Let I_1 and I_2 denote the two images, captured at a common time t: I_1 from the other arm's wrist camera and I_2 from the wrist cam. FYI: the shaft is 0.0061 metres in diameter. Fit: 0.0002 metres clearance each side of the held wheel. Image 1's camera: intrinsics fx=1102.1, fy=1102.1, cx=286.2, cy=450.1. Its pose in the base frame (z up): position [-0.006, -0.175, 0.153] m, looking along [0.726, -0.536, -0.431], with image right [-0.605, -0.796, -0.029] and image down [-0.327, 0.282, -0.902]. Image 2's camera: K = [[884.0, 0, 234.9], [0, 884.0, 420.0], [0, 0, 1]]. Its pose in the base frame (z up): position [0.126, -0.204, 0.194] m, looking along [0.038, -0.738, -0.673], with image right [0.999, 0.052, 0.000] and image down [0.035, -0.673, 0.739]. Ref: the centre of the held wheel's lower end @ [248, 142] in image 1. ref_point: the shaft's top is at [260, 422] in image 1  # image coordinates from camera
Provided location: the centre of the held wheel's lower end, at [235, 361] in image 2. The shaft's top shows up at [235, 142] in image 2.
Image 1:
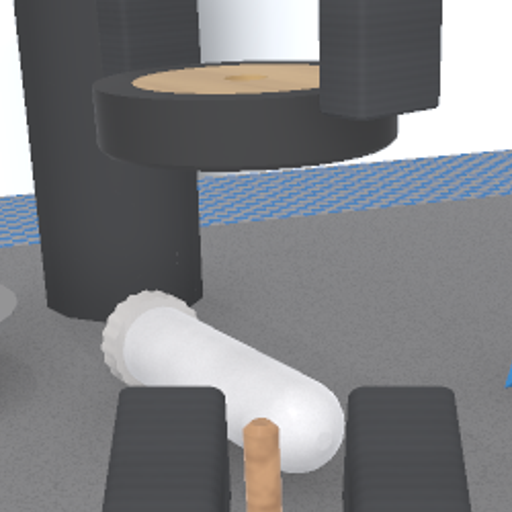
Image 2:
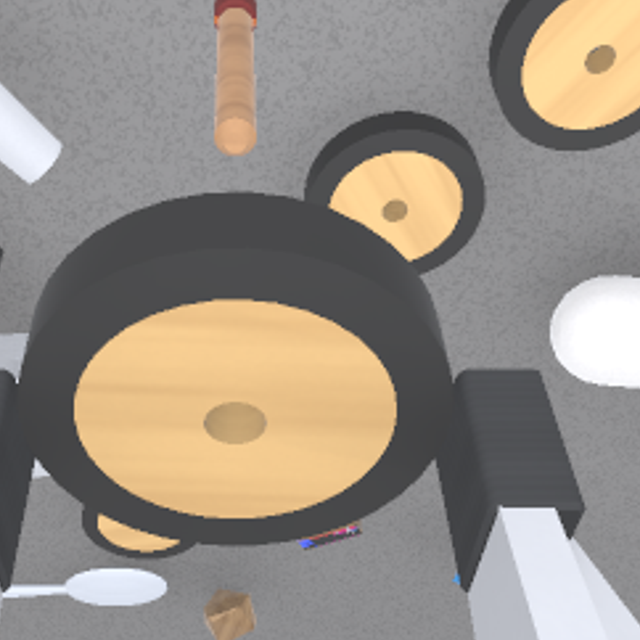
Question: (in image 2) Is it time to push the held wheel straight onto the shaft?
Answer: Yes. It's lined up and straight, so push it straight on.
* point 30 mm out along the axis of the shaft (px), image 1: [252, 243]
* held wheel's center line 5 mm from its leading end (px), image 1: [247, 107]
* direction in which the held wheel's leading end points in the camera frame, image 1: [0.03, 0.90, 0.43]
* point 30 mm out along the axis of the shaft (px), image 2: [235, 274]
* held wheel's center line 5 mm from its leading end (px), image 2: [235, 394]
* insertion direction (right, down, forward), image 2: [0.00, -0.74, 0.67]
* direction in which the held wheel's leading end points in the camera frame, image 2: [0.00, -0.74, 0.67]
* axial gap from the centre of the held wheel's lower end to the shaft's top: 0.045 m
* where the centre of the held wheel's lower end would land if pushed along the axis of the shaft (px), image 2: [235, 142]
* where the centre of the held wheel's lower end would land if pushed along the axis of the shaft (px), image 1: [260, 422]
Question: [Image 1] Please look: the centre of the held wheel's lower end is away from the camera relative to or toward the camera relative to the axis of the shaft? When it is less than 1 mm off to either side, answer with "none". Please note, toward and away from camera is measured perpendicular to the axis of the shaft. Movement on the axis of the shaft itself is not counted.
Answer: none
